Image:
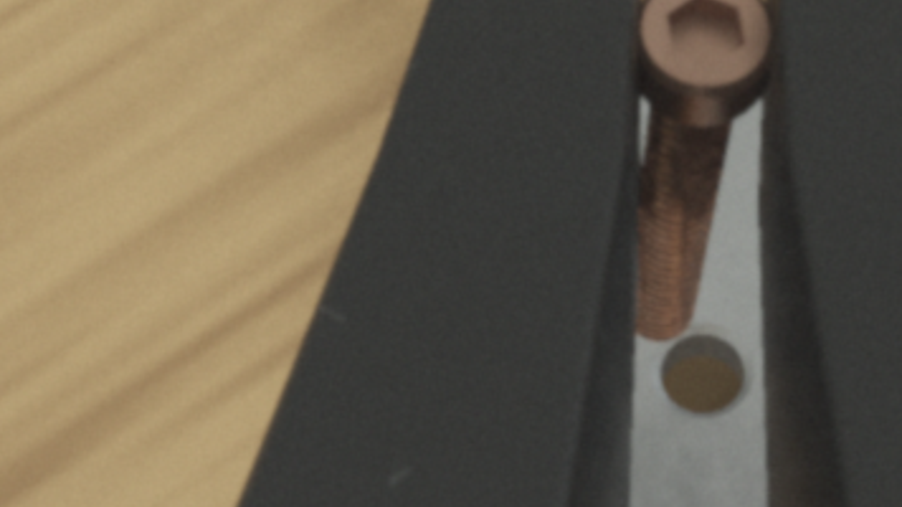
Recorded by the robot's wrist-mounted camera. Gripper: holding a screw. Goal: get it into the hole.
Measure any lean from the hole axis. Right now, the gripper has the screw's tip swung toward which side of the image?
Left
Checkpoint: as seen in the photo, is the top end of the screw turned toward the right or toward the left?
right
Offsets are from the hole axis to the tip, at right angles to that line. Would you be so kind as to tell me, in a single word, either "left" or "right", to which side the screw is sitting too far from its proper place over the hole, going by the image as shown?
left
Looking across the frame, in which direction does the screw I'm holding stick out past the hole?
To the left.
